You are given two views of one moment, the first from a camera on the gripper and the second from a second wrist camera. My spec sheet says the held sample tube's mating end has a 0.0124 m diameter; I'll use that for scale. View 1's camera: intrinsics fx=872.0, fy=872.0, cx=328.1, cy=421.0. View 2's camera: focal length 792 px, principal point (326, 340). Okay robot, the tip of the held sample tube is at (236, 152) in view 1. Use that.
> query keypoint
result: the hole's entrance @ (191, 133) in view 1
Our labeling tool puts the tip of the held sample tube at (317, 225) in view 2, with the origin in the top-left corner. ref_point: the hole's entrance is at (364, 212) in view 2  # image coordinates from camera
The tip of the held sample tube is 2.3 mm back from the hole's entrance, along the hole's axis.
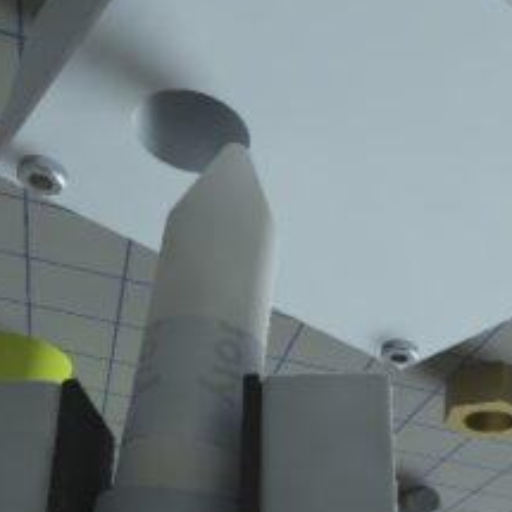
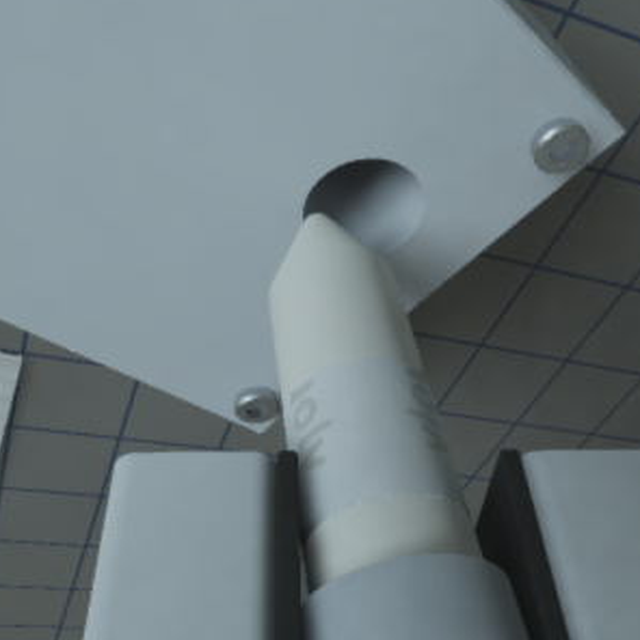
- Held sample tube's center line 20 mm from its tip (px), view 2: (347, 362)

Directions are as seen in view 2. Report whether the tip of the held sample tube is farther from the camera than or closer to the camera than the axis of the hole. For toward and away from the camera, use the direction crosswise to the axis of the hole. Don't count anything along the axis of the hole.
Closer
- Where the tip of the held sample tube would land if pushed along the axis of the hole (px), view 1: (238, 137)
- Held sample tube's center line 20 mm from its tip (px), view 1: (211, 302)

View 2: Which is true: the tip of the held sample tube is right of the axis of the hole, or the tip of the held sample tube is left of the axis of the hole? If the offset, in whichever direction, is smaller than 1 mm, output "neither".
Left

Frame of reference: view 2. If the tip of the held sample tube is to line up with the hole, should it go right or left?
Right
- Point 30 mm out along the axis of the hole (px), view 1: (146, 363)
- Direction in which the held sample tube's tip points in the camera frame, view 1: [0.09, -0.91, 0.41]
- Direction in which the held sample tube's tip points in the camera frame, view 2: [-0.14, -0.71, 0.69]
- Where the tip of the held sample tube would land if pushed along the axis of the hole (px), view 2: (314, 212)
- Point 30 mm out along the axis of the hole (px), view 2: (428, 427)

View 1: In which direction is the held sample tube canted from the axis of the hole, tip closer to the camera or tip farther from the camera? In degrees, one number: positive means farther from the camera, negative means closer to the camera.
0.0
